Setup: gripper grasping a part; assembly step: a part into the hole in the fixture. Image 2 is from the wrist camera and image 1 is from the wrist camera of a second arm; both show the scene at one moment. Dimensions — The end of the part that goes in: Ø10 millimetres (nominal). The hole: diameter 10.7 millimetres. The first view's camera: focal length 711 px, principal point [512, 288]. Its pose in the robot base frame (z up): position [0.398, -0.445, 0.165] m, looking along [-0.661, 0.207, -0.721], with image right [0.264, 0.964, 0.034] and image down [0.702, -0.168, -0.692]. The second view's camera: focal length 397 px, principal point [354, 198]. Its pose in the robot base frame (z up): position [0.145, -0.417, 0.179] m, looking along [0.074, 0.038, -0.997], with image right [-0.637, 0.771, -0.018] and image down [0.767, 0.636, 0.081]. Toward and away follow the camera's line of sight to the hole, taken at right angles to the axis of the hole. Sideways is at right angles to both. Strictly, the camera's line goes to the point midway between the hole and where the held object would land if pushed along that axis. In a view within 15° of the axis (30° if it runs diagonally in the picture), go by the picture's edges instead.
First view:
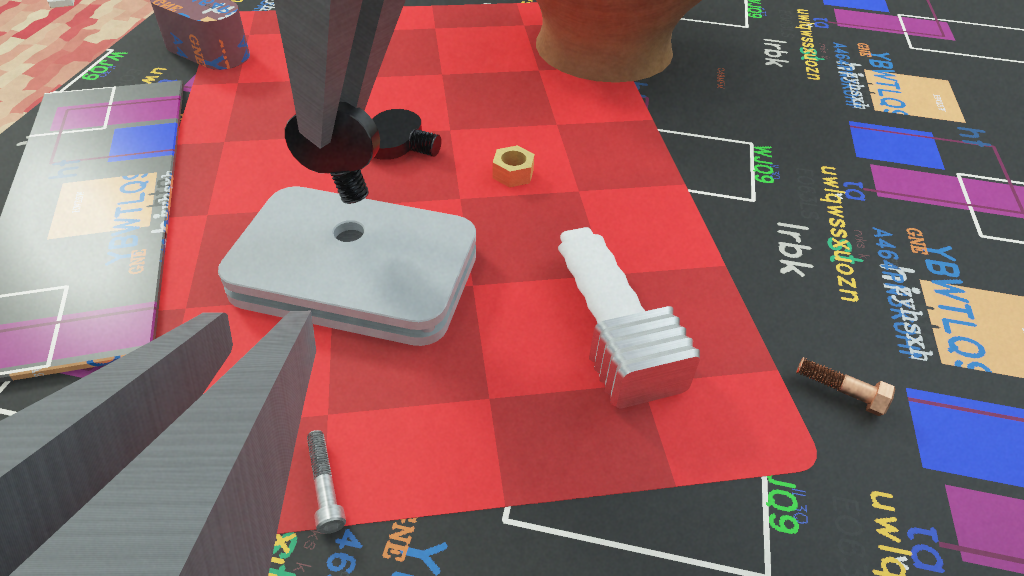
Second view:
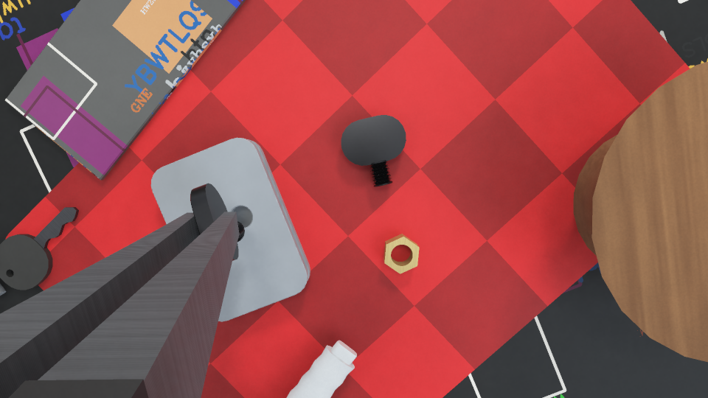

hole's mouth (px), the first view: [348, 230]
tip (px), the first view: [355, 196]
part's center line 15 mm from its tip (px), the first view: [339, 157]
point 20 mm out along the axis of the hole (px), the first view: [340, 186]
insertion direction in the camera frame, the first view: [-0.03, 0.69, 0.72]
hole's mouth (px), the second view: [240, 217]
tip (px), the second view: [233, 232]
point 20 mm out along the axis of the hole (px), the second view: [226, 223]
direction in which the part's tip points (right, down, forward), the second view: [0.03, 0.23, 0.97]
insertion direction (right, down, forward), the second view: [0.02, -0.08, 1.00]
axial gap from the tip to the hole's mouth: 1.66 cm
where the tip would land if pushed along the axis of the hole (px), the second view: [245, 226]
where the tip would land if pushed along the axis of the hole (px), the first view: [361, 233]
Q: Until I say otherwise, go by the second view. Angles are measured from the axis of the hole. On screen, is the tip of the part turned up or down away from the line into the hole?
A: down
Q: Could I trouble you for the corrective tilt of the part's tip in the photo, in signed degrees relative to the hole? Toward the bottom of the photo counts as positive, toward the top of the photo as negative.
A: -16°
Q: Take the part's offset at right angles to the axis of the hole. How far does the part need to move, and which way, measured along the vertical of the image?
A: 4.8 mm toward the top
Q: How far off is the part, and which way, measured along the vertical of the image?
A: 4.8 mm toward the bottom
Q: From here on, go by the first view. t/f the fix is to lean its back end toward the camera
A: true
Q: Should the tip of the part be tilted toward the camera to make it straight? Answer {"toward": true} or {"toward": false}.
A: {"toward": false}
